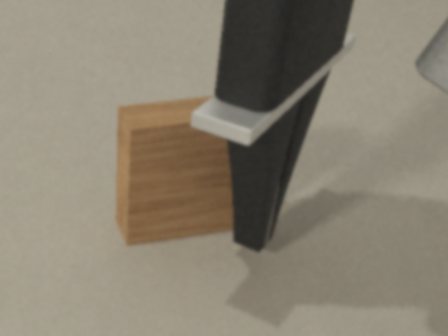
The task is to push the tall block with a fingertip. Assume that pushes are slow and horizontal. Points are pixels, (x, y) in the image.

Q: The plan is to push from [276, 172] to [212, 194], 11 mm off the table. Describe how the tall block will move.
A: It slides along with almost no turn.
